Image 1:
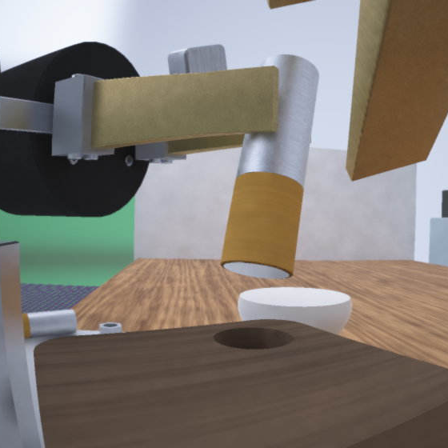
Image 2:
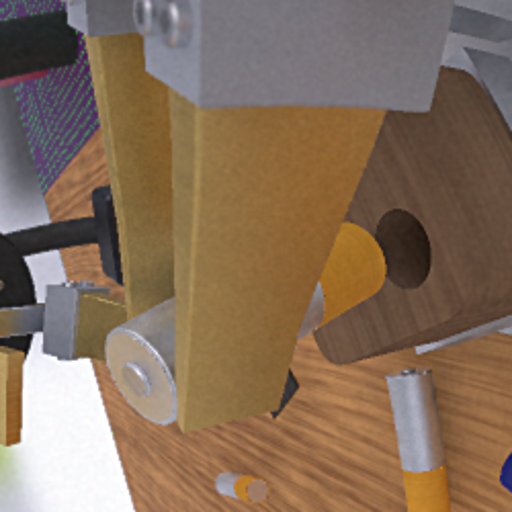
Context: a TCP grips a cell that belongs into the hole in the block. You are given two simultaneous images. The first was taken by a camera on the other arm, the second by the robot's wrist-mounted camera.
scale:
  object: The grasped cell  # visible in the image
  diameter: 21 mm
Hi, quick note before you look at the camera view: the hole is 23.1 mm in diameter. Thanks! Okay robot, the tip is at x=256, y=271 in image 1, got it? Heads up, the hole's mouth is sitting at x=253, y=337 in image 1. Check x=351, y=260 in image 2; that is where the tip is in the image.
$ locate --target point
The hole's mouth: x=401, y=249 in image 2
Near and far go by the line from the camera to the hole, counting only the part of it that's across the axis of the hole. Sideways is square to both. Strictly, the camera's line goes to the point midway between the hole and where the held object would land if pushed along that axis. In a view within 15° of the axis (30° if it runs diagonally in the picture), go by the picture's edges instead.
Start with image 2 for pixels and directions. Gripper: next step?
Swing the cell's tail end 11° up in the image and 16° away from the camera, pivoting on its tip. Move the cell 1.0 mm up in the image and 1.5 mm away from the camera. Then guide it straight in.
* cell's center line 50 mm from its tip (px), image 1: x=280, y=120
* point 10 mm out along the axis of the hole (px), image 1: x=253, y=303
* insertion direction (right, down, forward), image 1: [-0.03, 1.00, 0.02]
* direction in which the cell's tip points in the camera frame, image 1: [-0.10, 0.95, -0.30]
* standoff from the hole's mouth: 19.0 mm
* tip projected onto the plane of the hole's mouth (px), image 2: x=406, y=252
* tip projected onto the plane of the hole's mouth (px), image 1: x=255, y=335

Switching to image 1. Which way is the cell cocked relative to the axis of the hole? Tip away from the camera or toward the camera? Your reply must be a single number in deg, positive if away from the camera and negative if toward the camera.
-18
